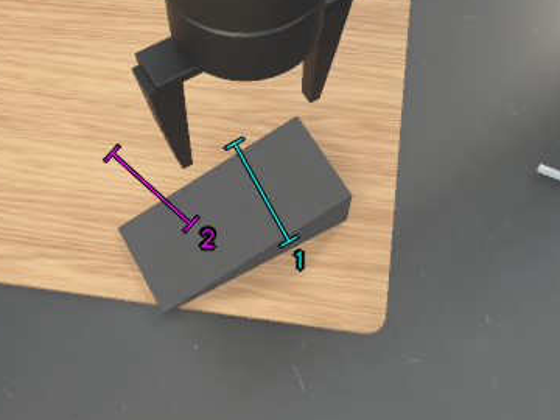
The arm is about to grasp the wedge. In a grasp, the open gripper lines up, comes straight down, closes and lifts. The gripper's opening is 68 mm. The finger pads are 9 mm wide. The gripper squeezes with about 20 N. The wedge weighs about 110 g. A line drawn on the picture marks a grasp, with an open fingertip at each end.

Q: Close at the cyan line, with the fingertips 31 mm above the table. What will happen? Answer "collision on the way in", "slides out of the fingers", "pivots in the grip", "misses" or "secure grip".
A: misses
